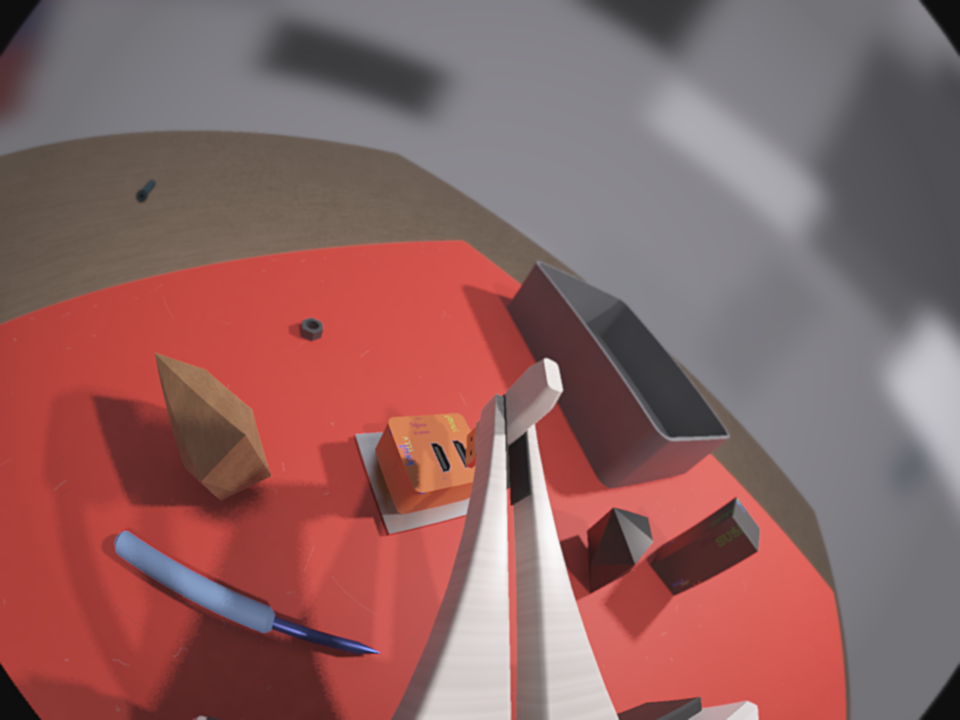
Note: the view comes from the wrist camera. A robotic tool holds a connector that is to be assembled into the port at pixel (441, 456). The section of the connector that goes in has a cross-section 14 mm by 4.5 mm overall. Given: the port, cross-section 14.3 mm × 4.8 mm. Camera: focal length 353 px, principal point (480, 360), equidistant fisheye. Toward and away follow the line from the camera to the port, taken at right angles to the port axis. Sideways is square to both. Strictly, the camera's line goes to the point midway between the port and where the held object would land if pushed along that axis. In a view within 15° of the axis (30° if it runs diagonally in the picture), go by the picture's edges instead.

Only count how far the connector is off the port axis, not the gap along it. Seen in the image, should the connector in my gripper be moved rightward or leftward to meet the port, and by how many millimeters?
Leftward, 8 mm
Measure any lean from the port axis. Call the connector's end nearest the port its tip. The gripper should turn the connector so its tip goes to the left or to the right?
So the tip goes to the right.
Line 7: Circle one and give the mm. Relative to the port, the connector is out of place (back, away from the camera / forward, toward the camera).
Forward, toward the camera, 4 mm
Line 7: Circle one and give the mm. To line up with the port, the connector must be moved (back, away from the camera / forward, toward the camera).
Back, away from the camera, 4 mm
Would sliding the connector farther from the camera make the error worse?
No
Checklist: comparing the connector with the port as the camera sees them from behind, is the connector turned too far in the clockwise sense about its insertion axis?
Yes
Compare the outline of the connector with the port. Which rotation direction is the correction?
Counterclockwise
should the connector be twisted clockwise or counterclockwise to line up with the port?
counterclockwise
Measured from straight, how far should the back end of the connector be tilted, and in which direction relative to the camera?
4°, away from the camera
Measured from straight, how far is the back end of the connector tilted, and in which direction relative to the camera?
4°, toward the camera
